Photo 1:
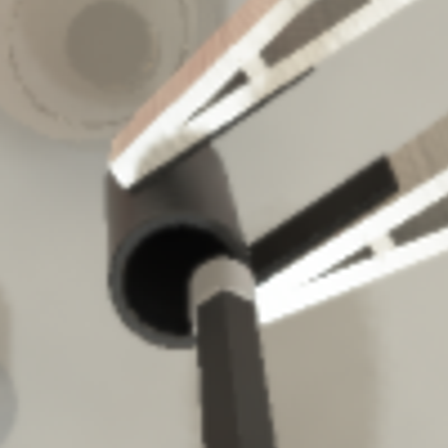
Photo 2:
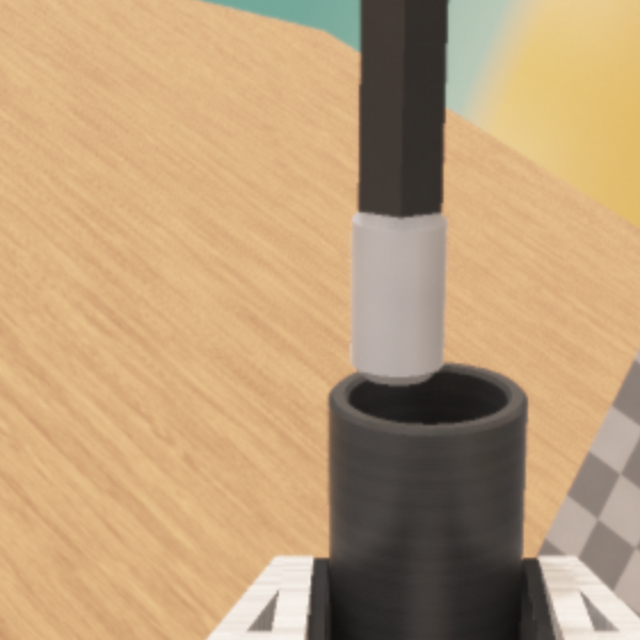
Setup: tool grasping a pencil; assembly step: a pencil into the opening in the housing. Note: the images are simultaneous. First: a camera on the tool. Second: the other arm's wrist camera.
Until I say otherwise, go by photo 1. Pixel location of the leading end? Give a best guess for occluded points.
(222, 287)
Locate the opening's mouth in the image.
(180, 281)
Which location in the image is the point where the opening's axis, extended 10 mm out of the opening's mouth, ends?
(184, 305)
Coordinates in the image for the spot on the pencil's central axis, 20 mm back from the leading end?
(228, 340)
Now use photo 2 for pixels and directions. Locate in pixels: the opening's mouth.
(427, 393)
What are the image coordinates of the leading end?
(396, 374)
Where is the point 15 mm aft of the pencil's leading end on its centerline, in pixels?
(400, 183)
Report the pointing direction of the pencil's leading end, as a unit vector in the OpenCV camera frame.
[-0.01, 0.94, 0.35]
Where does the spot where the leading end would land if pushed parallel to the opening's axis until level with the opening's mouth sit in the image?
(396, 410)
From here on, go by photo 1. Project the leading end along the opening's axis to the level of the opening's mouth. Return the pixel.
(221, 280)
